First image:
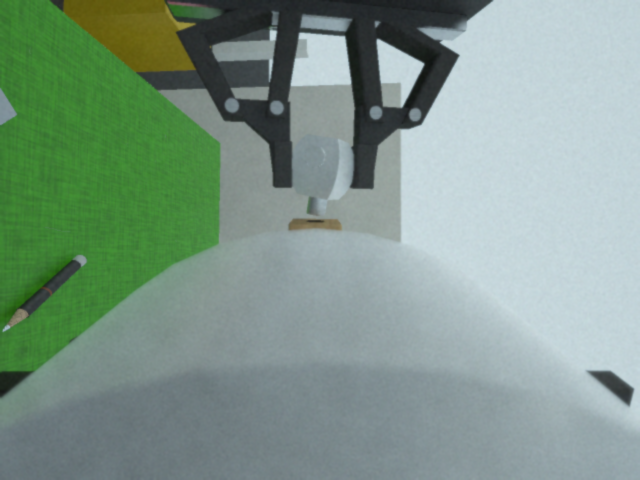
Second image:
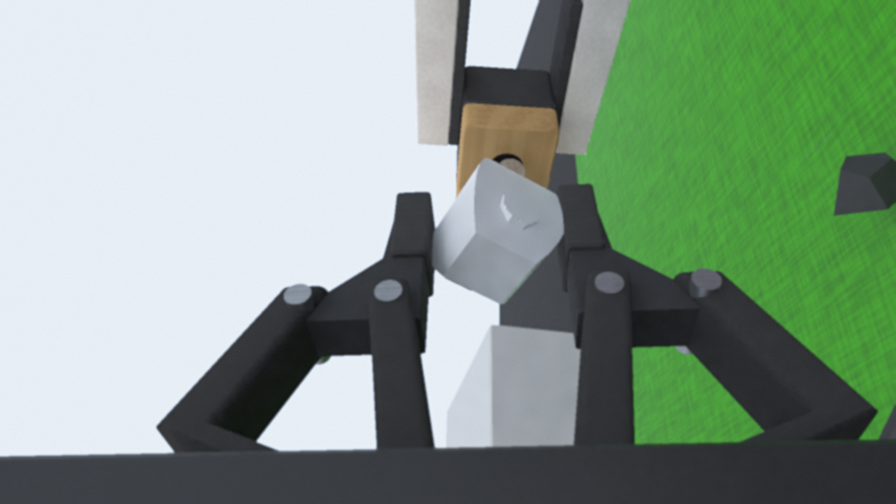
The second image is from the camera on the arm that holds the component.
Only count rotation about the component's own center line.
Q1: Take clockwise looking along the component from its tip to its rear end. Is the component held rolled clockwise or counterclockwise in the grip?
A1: Counterclockwise
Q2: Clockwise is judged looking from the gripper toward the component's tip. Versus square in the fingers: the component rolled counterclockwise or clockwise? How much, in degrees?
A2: Clockwise, 31°
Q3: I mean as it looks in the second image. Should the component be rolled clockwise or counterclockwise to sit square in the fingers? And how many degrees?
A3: Counterclockwise, 31°
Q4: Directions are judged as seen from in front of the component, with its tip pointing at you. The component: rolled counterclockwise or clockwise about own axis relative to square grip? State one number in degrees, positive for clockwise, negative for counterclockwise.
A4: -31
